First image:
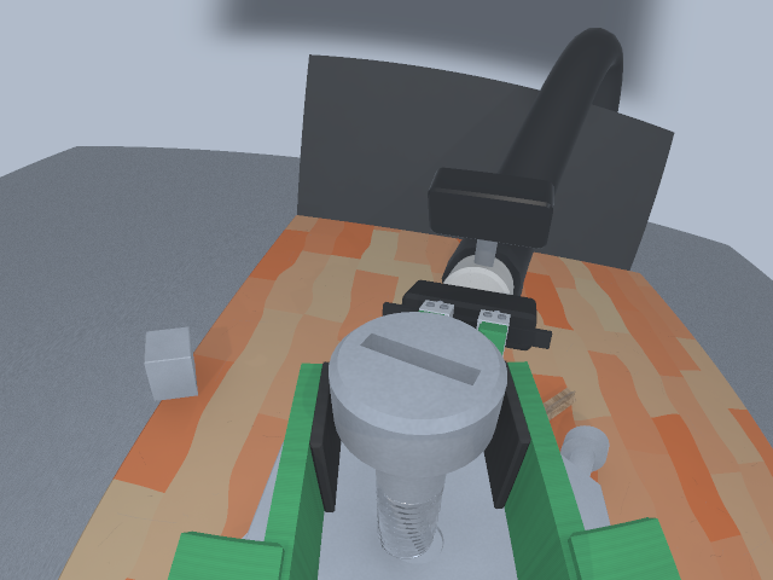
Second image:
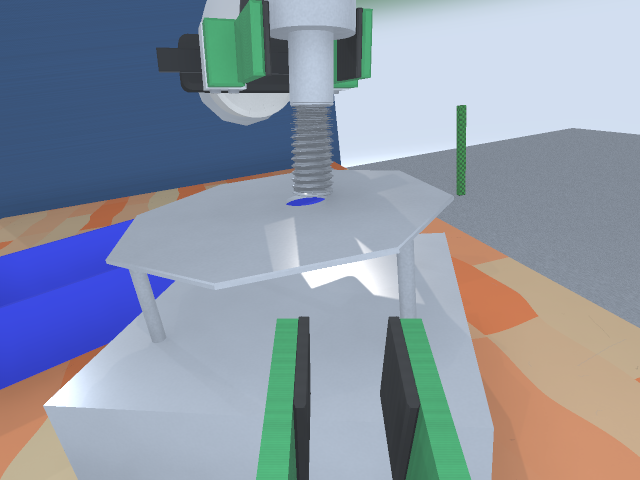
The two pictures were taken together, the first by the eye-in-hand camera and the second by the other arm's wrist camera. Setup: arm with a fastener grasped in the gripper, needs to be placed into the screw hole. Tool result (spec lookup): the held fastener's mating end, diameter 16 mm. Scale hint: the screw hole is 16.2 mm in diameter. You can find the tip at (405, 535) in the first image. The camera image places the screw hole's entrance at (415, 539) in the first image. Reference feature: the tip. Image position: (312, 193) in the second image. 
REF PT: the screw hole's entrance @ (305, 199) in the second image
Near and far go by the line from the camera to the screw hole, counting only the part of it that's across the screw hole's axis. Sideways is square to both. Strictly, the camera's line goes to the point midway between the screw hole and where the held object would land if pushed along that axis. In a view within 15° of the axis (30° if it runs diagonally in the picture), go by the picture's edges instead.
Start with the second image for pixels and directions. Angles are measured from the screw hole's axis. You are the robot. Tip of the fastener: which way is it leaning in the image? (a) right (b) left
b
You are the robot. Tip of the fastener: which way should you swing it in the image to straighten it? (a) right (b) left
a
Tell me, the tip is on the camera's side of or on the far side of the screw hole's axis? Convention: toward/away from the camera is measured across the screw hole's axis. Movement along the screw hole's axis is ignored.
far side
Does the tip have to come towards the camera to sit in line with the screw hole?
yes
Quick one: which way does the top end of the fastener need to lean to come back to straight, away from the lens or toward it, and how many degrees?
Toward the lens, 3.8°
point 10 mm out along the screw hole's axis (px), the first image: (422, 523)
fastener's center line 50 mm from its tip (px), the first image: (414, 425)
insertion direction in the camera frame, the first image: [-0.13, 0.86, 0.49]
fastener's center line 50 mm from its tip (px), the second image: (310, 48)
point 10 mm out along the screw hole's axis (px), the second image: (301, 173)
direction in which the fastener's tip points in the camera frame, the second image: [0.01, 0.95, 0.31]
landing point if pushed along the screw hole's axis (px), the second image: (313, 197)
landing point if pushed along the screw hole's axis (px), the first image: (404, 538)
